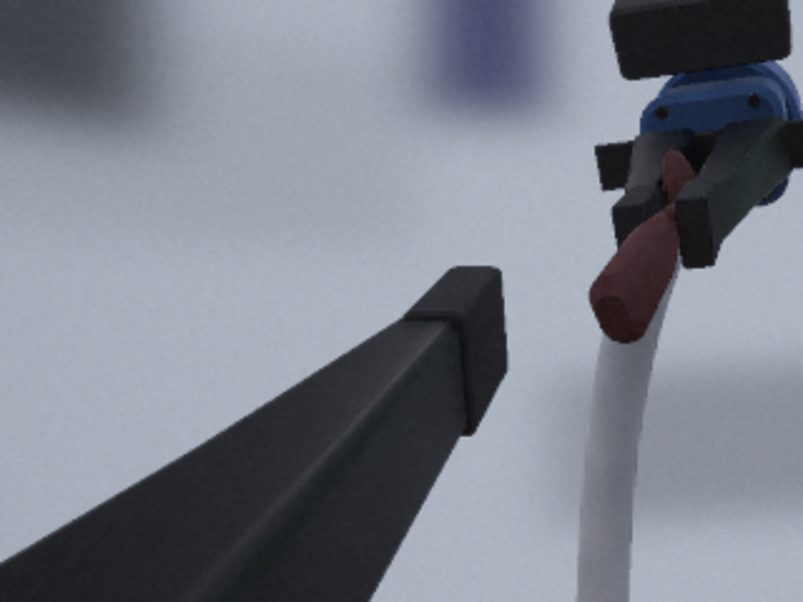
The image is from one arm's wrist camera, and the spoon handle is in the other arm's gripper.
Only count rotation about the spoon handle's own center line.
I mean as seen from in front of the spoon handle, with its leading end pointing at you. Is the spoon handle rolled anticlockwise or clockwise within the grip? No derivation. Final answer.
anticlockwise
